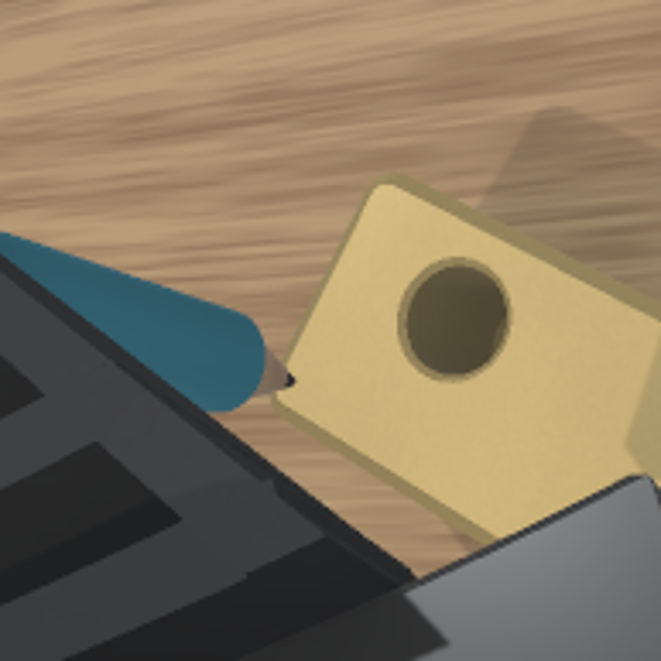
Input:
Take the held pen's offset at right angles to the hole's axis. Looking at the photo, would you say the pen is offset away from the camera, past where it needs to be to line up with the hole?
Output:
No
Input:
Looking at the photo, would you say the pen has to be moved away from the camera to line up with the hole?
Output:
Yes
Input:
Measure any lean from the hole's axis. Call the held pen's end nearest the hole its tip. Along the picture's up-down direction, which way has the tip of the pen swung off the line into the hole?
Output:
Downward
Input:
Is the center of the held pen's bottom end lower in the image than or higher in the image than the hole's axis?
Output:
lower
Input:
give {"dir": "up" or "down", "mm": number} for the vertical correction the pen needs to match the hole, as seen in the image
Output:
{"dir": "up", "mm": 10}
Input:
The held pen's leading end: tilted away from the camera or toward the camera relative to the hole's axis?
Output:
toward
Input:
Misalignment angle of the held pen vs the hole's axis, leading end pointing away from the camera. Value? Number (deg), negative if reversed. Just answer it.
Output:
-4
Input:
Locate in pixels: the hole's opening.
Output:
(453, 319)
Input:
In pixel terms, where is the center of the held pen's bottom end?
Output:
(291, 382)
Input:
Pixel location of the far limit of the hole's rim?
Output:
(406, 306)
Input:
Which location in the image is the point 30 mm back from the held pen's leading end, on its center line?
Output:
(94, 324)
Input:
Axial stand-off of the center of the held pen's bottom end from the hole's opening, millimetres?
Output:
43 mm
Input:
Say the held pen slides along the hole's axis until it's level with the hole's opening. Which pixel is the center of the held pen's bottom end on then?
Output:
(459, 418)
